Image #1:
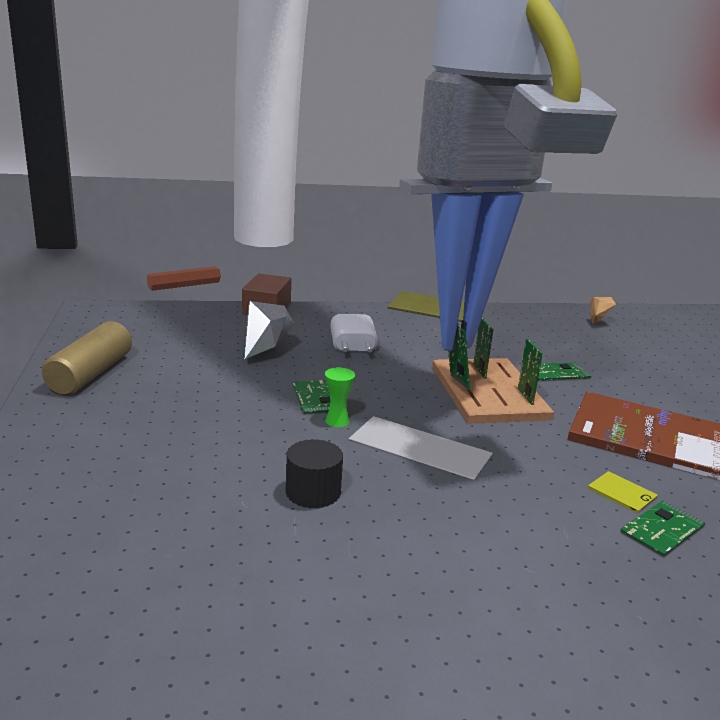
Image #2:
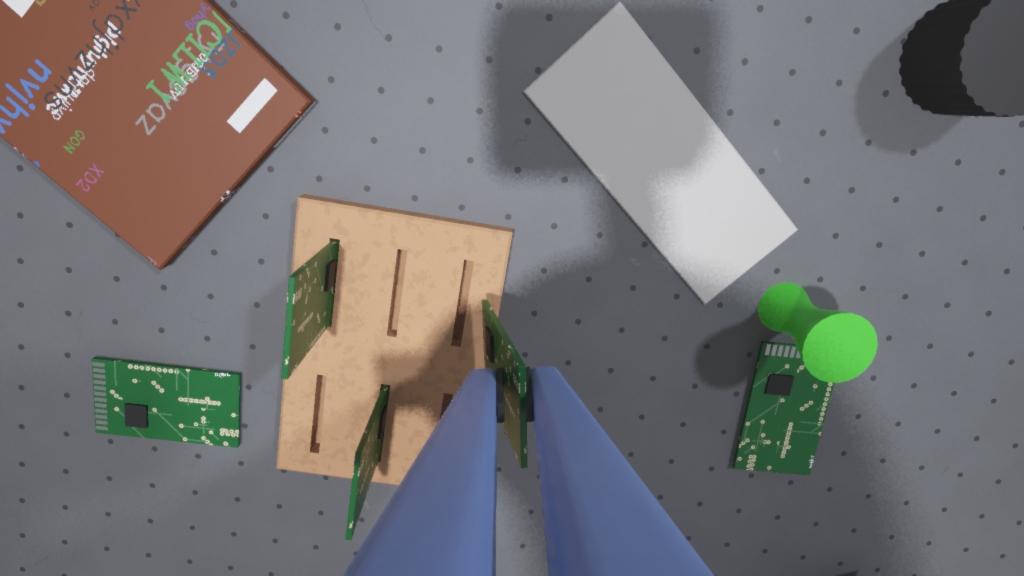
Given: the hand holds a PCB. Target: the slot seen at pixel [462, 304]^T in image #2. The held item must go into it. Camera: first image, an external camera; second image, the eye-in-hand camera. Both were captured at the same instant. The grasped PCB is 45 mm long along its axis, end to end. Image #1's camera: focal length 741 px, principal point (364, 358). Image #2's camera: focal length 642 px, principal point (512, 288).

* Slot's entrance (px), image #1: (473, 397)
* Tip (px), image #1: (460, 382)
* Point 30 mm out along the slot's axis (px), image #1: (479, 358)
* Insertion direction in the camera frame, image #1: [-0.07, 0.91, 0.41]
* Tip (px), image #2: (486, 341)
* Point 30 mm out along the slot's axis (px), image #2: (455, 340)
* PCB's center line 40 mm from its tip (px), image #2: (518, 408)
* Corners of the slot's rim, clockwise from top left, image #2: (464, 259), (474, 261), (460, 347), (451, 345)
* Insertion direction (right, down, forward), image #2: [-0.02, -0.28, 0.96]
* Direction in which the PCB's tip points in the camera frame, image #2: [-0.22, -0.31, 0.93]
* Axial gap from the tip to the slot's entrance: 8.4 mm
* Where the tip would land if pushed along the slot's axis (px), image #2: (486, 331)
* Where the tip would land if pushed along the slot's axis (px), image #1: (459, 393)

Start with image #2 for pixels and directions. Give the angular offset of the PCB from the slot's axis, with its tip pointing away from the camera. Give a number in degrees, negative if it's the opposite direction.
0

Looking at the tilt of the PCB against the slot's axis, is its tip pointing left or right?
Left

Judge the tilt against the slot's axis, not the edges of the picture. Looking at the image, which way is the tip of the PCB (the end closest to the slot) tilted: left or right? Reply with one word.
left

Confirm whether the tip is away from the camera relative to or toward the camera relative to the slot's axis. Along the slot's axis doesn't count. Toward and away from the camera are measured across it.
Away

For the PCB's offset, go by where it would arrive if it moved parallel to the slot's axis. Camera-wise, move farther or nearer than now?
Nearer

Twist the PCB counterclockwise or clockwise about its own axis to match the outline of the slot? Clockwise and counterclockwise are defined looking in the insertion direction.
Clockwise

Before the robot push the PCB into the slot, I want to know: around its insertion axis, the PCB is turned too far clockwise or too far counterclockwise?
Too far counterclockwise
